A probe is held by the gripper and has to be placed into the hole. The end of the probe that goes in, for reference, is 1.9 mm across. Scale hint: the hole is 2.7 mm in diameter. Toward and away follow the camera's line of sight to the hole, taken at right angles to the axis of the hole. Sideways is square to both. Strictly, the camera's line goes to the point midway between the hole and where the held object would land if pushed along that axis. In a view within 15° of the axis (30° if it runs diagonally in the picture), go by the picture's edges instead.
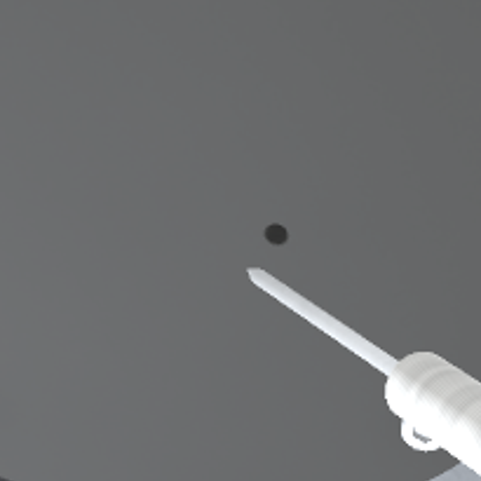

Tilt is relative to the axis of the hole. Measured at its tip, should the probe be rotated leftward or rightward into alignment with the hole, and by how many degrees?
Rightward, 28°
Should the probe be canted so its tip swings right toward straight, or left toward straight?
Right
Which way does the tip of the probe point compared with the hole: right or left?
Left
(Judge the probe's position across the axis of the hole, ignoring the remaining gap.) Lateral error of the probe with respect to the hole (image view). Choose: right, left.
Left
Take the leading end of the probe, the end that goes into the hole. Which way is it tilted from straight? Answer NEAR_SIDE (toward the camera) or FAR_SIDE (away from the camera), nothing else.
FAR_SIDE
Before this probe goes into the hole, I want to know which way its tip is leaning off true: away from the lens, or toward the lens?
Away from the lens
